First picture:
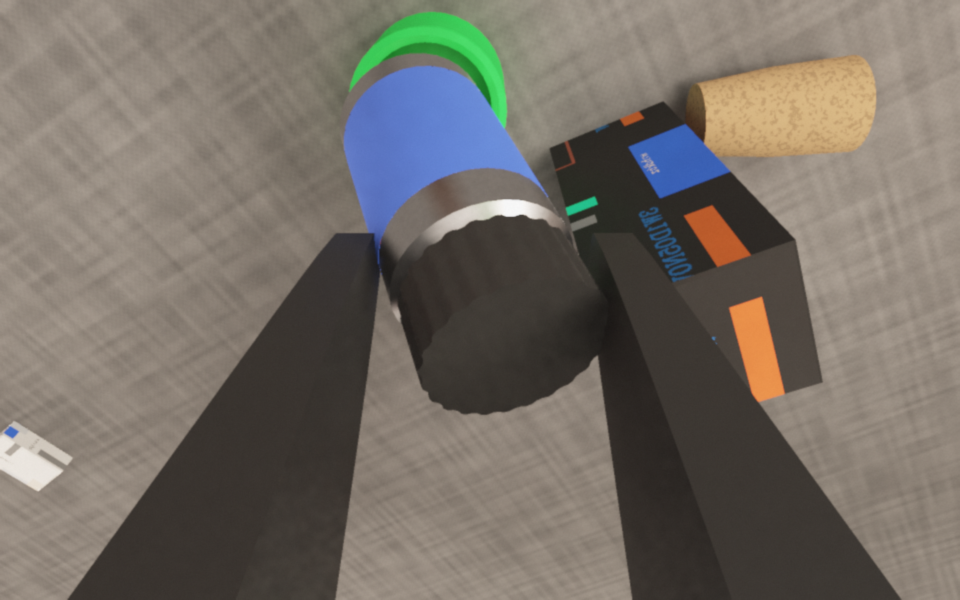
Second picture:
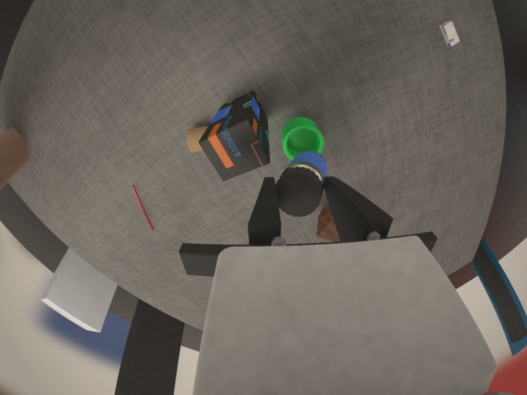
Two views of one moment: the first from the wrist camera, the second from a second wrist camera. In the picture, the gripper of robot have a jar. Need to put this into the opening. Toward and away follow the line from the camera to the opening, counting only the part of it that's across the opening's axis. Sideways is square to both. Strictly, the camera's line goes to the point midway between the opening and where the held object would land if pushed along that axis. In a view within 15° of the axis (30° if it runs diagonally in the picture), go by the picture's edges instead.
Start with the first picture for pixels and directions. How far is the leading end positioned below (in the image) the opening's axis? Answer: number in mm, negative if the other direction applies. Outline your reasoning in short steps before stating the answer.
Leading end at [411, 119], opening at [427, 112]
Gap along the axis ≈ 27.4 mm
Pushed straight in, it lands at [423, 85]
Its miss has a component of 26.2 px toward the top of the picture
Scale that way ≈ 4.45 px/mm
Offset = 26.2 / 4.45 = 5.9 mm
So: -5.9
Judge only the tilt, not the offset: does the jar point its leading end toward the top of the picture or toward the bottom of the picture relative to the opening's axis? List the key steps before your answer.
Leading end at [411, 119]
50 mm back along its center line: [494, 301]
If it were straight, that would be at [370, 233]
The difference has a component of 82.5 px toward the bottom of the picture
At about 6.76 px/mm, that's 82.5 / 6.76 = 12.2 mm
Its back end leans asin(12.2 / 50) = 14° that way, so its leading end points toward the top of the picture
So: up
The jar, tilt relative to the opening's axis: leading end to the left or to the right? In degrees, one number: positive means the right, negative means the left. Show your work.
Leading end at [411, 119]
50 mm back along its center line: [494, 301]
If it were straight, that would be at [370, 233]
The difference has a component of 118.2 px to the right
At about 7.7 px/mm, that's 118.2 / 7.7 = 15.4 mm
Its back end leans asin(15.4 / 50) = 18° that way, so its leading end points to the left
So: -18
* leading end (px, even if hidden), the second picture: [309, 166]
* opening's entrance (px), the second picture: [303, 145]
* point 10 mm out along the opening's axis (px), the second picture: [305, 150]
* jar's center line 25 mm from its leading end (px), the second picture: [305, 176]
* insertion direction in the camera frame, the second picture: [-0.01, -0.59, 0.81]
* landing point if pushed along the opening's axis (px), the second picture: [304, 151]
